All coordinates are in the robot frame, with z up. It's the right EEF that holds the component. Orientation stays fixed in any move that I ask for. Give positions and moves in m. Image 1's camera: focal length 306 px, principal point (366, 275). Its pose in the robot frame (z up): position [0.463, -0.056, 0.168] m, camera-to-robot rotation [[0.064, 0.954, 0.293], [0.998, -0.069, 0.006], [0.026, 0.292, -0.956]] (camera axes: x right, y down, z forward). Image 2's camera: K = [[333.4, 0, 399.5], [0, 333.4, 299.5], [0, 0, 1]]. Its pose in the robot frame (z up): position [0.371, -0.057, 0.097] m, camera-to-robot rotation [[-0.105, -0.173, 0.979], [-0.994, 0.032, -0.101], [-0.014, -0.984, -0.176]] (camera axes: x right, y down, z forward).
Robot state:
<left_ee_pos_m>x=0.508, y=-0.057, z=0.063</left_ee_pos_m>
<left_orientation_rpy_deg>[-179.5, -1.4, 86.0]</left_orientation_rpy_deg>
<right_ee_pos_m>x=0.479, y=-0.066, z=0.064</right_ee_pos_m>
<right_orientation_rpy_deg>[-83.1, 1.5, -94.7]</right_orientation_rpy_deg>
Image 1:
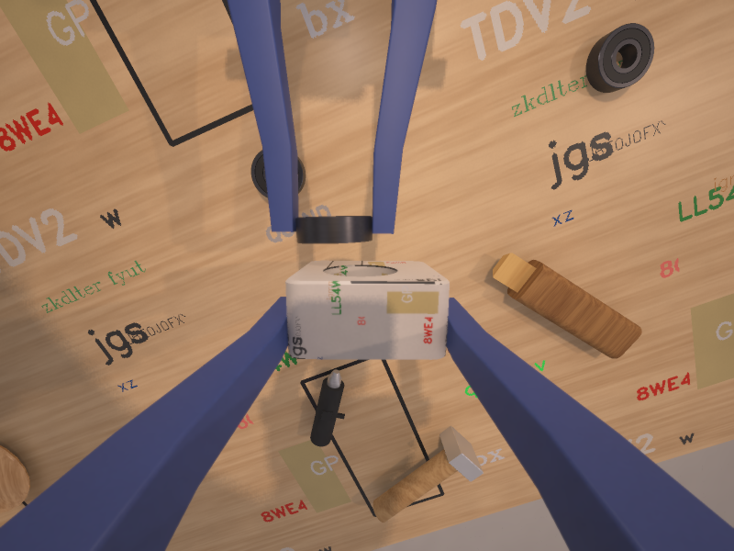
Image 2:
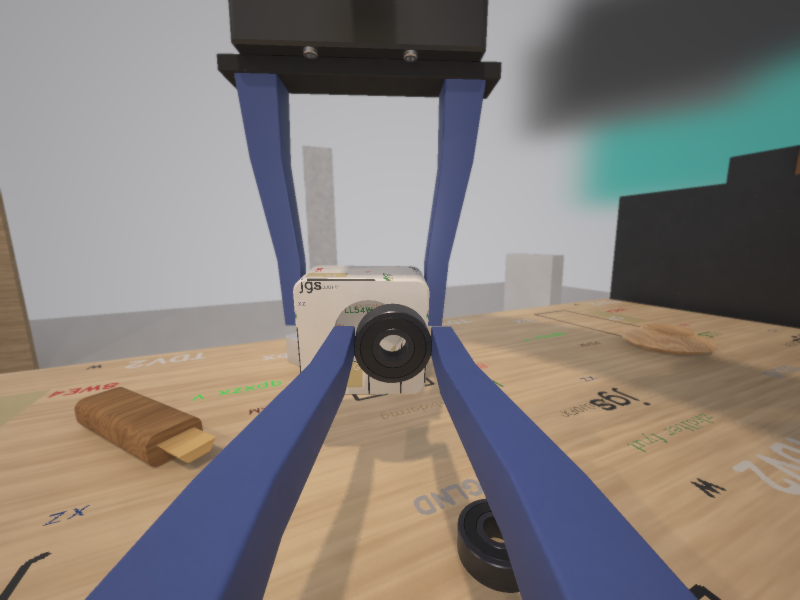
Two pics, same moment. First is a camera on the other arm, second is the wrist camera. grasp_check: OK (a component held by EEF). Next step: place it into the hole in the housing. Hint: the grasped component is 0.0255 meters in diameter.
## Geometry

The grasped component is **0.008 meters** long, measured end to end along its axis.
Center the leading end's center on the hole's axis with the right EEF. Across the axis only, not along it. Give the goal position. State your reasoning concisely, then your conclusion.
Now at x=0.479, y=-0.066, z=0.064
Move by x=0.001, y=0.009, z=-0.002
x: 0.479 + 0.001 = 0.480
y: -0.066 + 0.009 = -0.057
z: 0.064 - 0.002 = 0.062
Final answer: x=0.480, y=-0.057, z=0.062

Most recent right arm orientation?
[-83.1, 1.5, -94.7]

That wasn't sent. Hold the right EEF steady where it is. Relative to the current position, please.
x=0.000, y=0.000, z=0.000
